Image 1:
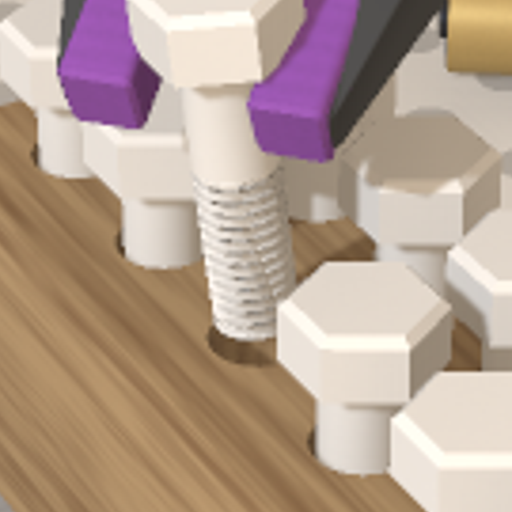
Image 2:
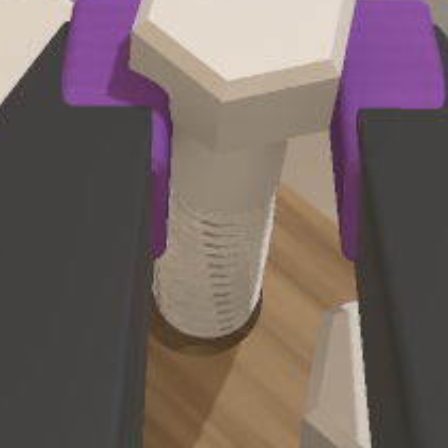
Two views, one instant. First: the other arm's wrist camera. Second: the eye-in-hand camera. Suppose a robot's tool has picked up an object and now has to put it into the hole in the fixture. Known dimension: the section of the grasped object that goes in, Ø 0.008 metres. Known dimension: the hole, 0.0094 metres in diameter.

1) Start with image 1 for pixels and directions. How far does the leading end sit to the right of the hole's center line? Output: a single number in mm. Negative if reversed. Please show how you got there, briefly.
Leading end at (256, 315), hole at (259, 336)
Gap along the axis ≈ 1.9 mm
Pushed straight in, it lands at (257, 333)
Its miss has a component of 2.5 px left
Scale that way ≈ 11.21 px/mm
Offset = 2.5 / 11.21 = 0.2 mm
Final answer: -0.2
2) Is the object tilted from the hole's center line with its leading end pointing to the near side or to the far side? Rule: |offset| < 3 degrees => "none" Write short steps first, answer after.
If it were straight, the object would be seen about 56° from end-on
It's seen about 54° from end-on
Its tail end leans 56 - 54 = 2° to the near side, so its leading end points to the far side
Final answer: none
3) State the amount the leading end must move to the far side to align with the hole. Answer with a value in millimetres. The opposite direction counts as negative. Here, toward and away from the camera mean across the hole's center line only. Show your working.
Image 1: leading end at (256, 315), hole at (259, 336)
Image 2: leading end at (205, 291), hole at (200, 296)
Let g be the gap along the axis, d the offset away from image 1's camera, and s the offset to the right in image 1
s ≈ -0.2 mm
In image 1 it looks 1.9 mm out along the axis: 0.83 g + 0.56 d = 1.9
In image 2 it looks 0.3 mm out along the axis: 0.42 g - 0.86 d - 0.29 s = 0.3
Solving: g = 1.9 mm, d = 0.6 mm
Final answer: -0.6
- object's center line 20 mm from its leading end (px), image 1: (231, 124)
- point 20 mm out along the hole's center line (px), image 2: (198, 162)
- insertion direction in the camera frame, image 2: [0.00, 0.66, 0.75]
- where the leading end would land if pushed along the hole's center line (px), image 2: (205, 302)
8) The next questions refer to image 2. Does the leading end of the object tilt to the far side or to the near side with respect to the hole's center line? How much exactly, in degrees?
4 degrees to the near side
